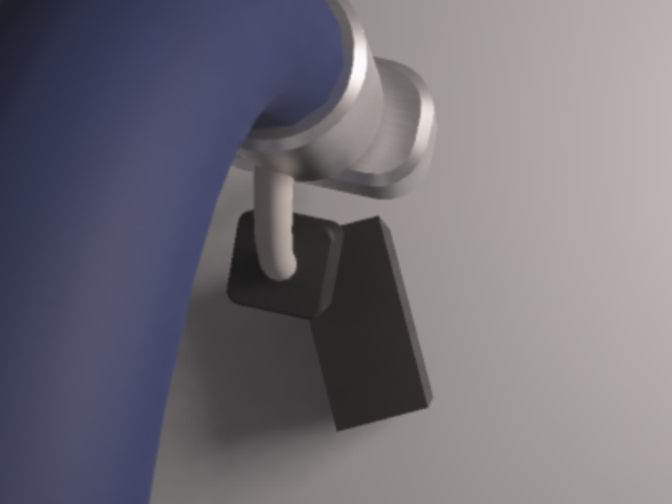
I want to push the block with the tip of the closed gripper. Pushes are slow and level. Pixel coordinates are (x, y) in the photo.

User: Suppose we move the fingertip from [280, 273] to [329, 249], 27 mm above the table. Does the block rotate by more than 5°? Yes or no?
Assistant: Yes

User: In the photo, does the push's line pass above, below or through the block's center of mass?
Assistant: Above it

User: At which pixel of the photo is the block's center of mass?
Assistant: [365, 323]

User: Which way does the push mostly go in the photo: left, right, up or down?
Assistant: right
